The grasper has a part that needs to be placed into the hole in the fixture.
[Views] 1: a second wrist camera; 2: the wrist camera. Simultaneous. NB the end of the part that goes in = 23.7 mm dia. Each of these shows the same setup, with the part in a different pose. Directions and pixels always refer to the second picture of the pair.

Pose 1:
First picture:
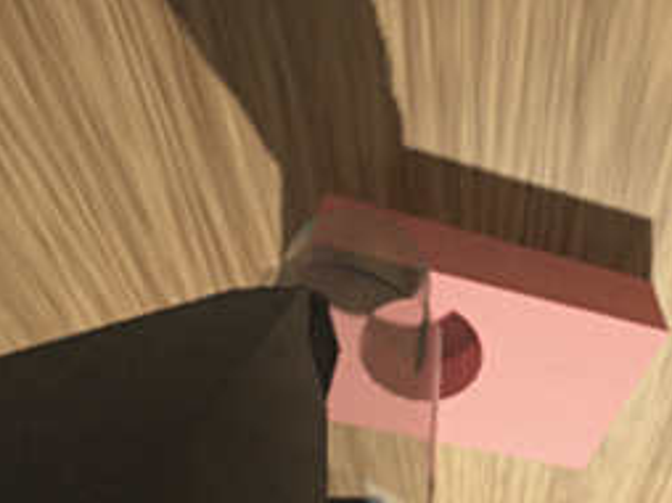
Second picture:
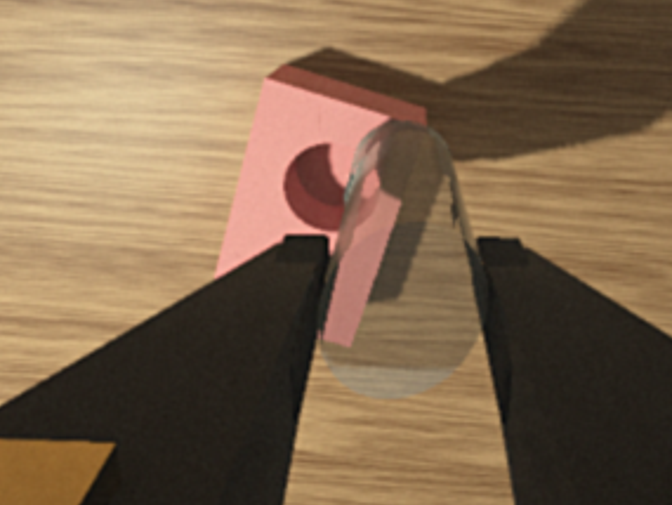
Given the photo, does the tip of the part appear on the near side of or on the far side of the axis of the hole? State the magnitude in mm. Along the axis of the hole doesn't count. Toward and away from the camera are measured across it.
near side, 11.1 mm
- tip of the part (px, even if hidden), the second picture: [402, 165]
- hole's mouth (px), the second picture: [331, 188]

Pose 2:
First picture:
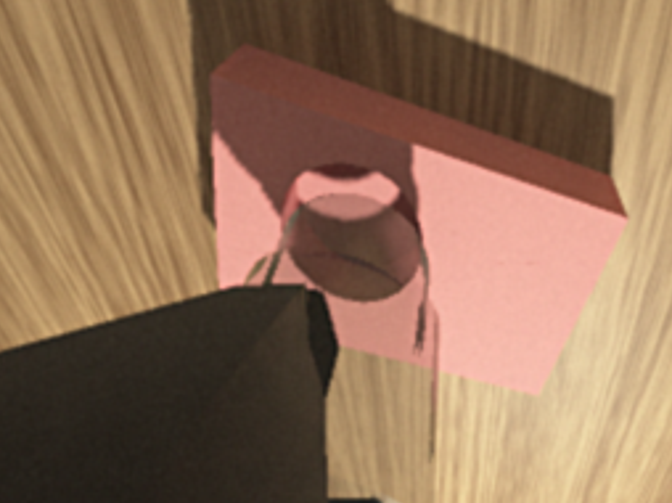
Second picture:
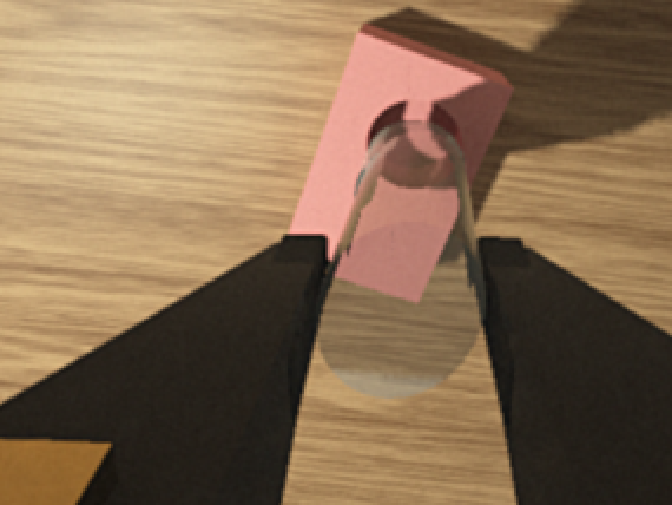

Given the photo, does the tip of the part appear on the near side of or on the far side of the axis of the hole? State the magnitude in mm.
far side, 2.0 mm
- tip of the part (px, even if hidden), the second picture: [414, 165]
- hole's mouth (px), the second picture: [414, 145]

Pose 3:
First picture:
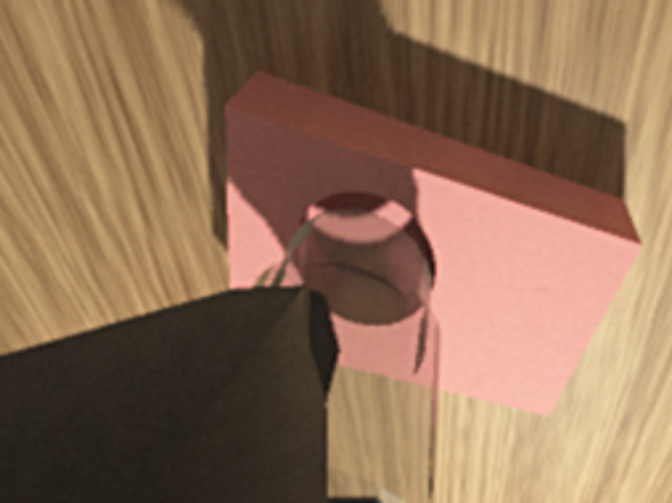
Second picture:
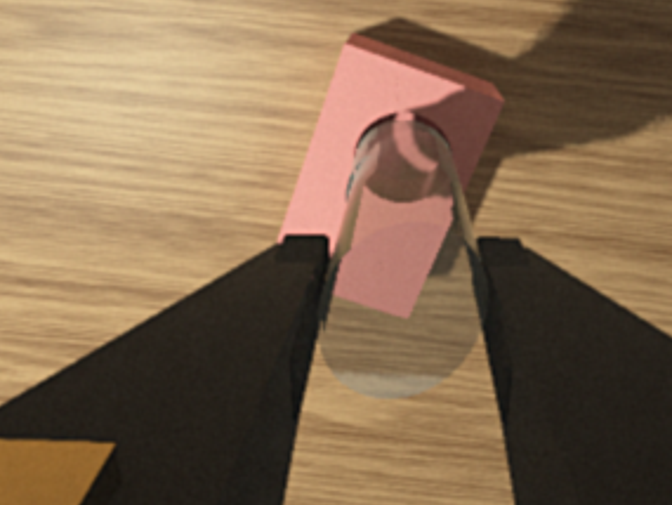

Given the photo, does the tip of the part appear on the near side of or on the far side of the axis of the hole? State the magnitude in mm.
near side, 0.2 mm
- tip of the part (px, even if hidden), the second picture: [403, 165]
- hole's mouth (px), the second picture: [402, 158]

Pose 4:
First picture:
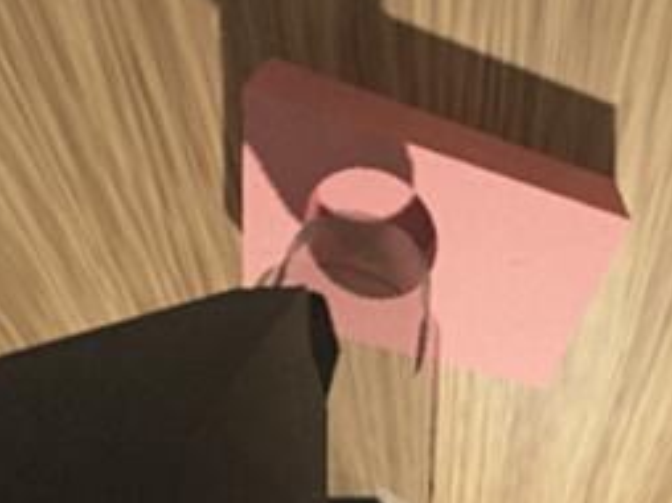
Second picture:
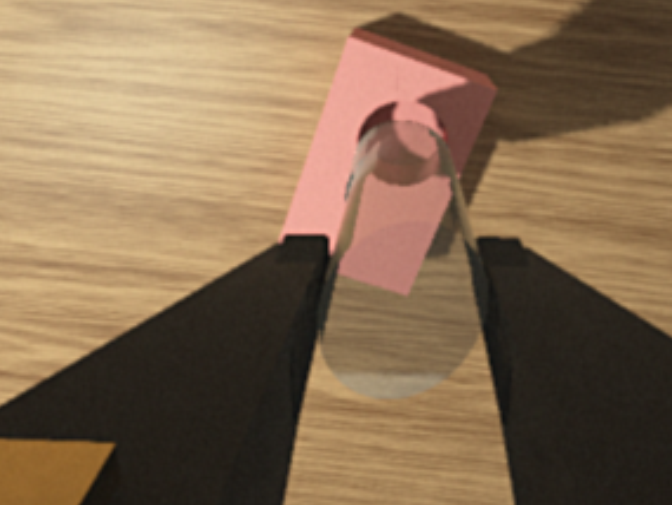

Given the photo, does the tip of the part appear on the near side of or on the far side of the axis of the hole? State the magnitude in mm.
0.0 mm
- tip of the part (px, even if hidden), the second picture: [402, 165]
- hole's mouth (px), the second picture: [402, 144]
